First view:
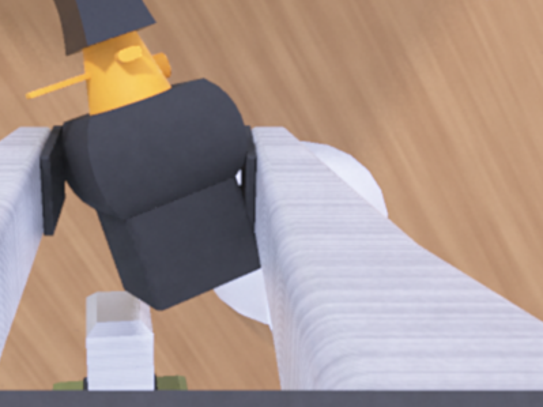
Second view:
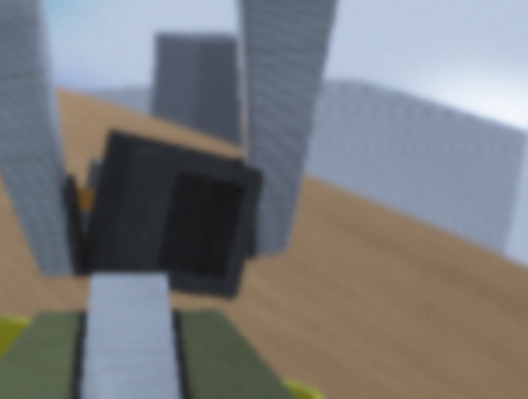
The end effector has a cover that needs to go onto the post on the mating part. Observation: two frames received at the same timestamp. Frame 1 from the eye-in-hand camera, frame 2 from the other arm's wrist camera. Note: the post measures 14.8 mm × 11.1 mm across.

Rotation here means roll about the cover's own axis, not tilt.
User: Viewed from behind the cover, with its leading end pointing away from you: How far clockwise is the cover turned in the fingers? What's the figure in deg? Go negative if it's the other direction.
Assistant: -18.6
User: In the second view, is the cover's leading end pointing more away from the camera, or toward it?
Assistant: toward
